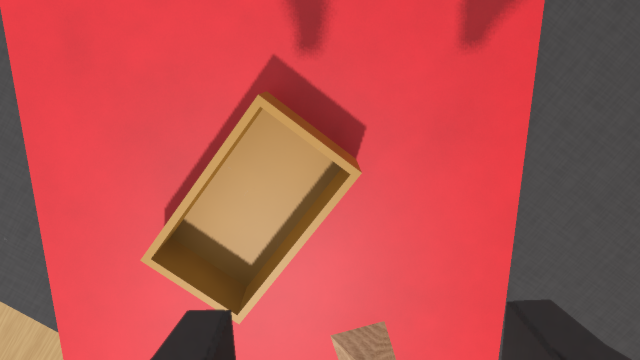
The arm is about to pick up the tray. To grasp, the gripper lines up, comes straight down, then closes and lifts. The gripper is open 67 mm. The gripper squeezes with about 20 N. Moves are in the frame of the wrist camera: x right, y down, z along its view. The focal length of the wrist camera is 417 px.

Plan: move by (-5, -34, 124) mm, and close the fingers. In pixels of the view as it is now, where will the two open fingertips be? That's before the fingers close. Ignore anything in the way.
(272, 193) and (394, 189)

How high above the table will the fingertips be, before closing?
16 mm

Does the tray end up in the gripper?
Yes.

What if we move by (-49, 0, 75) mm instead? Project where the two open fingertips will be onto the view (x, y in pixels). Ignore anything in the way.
(156, 275) and (312, 271)
